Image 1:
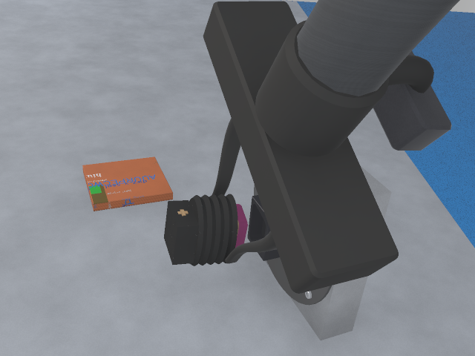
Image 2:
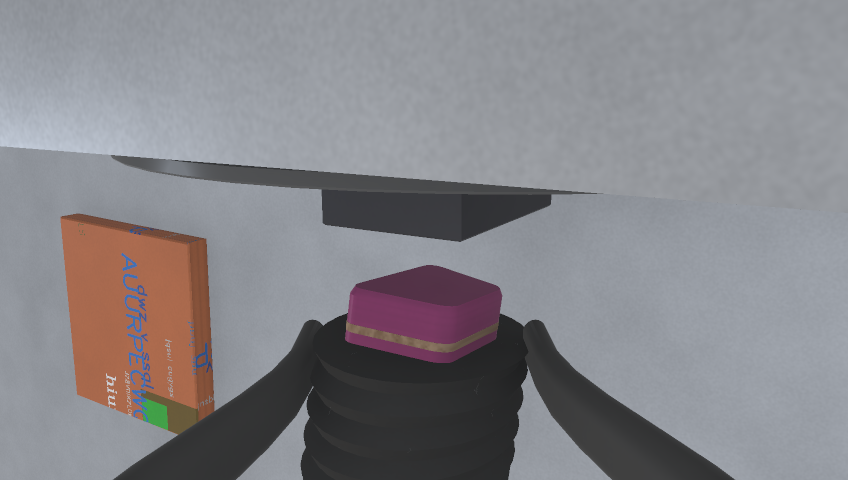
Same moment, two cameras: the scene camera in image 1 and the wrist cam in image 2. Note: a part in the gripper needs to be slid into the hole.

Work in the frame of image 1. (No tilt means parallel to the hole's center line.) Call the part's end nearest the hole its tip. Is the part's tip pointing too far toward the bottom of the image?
Yes
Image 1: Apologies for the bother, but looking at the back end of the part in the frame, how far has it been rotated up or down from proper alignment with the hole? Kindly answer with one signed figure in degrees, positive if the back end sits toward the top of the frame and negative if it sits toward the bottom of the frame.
+7°
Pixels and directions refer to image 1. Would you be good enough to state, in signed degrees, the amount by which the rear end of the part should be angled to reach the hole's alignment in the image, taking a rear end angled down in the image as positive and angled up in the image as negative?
+7°
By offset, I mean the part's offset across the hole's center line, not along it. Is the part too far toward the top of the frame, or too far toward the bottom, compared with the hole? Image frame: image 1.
Too far toward the top
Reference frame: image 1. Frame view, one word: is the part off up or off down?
up
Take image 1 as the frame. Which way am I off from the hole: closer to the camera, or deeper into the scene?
Closer to the camera.
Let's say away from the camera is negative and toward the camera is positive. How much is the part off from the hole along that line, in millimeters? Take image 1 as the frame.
+2.2 mm
